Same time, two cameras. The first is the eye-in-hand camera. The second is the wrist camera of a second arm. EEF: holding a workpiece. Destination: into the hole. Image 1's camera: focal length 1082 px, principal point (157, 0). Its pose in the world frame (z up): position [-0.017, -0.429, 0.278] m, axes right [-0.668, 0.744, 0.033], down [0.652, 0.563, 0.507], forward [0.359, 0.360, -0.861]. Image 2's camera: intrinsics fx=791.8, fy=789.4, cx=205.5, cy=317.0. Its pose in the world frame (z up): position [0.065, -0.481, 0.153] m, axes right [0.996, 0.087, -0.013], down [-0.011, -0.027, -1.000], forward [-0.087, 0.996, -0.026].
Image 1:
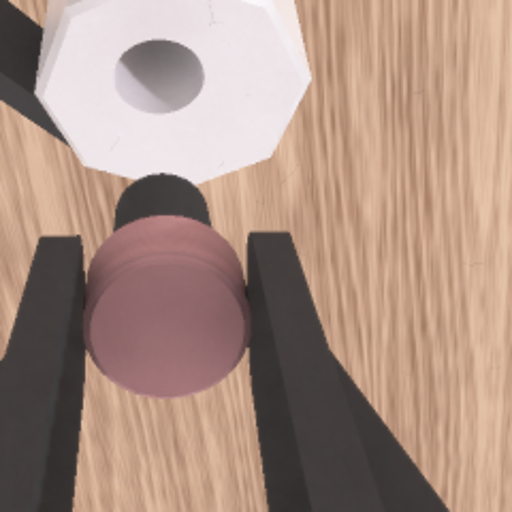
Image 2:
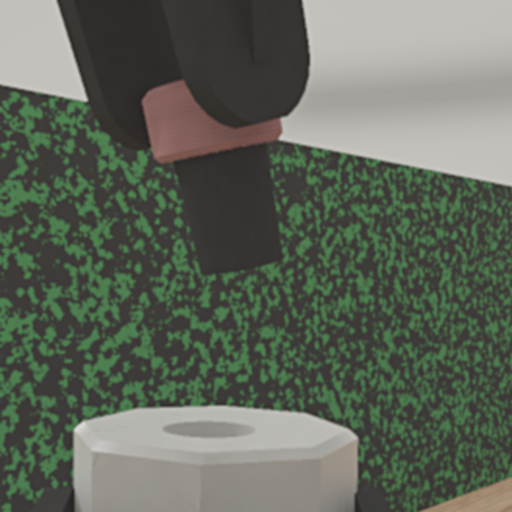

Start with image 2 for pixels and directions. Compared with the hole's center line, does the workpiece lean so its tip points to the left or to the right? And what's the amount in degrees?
12° right
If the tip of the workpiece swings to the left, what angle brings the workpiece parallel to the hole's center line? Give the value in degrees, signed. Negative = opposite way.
12
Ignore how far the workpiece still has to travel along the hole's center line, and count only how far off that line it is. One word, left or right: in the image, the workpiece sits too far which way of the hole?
right
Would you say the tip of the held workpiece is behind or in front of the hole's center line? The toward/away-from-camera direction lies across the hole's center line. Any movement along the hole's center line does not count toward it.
behind
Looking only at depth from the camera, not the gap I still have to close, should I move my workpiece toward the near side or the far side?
Toward the near side.
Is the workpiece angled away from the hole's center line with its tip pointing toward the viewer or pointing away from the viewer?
away
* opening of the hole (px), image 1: (158, 77)
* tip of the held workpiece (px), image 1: (161, 215)
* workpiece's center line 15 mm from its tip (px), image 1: (164, 269)
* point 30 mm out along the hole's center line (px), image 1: (160, 202)
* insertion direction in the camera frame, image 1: [-0.01, -0.52, 0.85]
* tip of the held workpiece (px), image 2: (241, 265)
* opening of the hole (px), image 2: (209, 429)
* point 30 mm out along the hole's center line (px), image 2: (212, 238)
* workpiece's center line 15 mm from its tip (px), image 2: (223, 172)
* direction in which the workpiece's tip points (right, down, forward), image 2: [0.20, 0.96, 0.18]
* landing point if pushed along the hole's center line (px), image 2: (239, 425)
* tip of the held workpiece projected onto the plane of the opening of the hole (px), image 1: (159, 107)
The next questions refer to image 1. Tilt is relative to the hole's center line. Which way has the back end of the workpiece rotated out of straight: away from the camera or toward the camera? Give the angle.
Toward the camera, 15°
